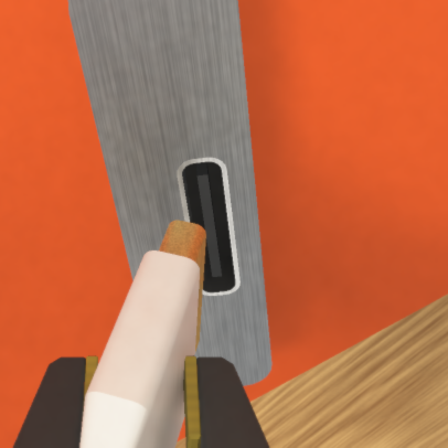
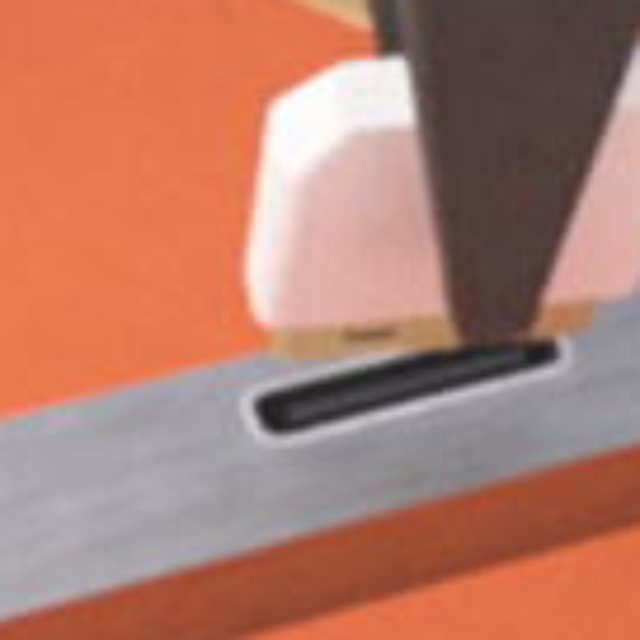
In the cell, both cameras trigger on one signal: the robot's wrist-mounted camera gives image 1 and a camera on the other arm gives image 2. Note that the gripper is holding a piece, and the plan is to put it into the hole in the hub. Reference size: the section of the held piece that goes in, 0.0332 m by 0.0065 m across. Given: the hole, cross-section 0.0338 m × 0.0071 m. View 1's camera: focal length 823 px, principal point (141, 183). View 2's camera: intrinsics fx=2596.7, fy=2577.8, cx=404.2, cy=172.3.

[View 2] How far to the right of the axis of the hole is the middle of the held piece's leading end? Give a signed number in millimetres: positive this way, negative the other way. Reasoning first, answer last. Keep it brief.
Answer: Leading end at (429, 321), hole at (408, 379)
Gap along the axis ≈ 13.1 mm
Pushed straight in, it lands at (428, 412)
Its miss has a component of 20.1 px to the right
Scale that way ≈ 9.59 px/mm
Offset = 20.1 / 9.59 = 2.1 mm
Final answer: +2.1

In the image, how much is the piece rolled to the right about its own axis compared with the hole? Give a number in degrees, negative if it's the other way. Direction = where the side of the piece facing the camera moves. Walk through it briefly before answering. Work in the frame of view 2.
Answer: Across its leading end, its midline runs from (266, 337) to (588, 306)
Matched to the hole, that would run from (273, 360) to (581, 284)
So it's rolled about 9° to the left
Final answer: -9

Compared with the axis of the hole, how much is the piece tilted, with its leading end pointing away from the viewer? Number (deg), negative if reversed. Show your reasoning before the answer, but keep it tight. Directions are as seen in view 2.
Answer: Leading end at (429, 321)
10 mm back along its center line: (444, 271)
If it were straight, that would be at (431, 248)
The difference has a component of 19.3 px toward the viewer
At about 6.89 px/mm, that's 19.3 / 6.89 = 2.8 mm
Its back end leans asin(2.8 / 10) = 16° that way, so its leading end points away from the viewer
Final answer: +16

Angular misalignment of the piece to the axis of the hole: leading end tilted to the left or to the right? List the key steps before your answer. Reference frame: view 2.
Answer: Leading end at (429, 321)
10 mm back along its center line: (444, 271)
If it were straight, that would be at (431, 248)
The difference has a component of 13.1 px to the right
At about 10.27 px/mm, that's 13.1 / 10.27 = 1.3 mm
Its back end leans asin(1.3 / 10) = 7° that way, so its leading end points to the left
Final answer: Left

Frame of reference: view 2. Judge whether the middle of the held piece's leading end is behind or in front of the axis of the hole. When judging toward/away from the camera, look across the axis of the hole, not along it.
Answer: In front

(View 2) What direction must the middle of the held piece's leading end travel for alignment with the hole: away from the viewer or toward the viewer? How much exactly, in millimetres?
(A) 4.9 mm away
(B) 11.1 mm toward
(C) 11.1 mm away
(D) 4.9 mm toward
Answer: A
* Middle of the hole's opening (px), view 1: (210, 231)
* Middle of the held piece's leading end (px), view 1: (185, 285)
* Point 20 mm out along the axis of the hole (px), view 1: (218, 311)
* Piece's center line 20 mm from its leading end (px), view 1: (152, 377)
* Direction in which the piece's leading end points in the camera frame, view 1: [0.30, -0.65, 0.69]
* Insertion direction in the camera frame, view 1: [0.00, -0.64, 0.77]
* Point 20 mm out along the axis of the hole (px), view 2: (410, 238)
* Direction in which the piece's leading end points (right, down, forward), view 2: [-0.13, 0.54, 0.83]
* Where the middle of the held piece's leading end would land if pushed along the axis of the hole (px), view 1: (182, 235)

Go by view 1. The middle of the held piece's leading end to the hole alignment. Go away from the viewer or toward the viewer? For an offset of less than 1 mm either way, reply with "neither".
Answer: neither
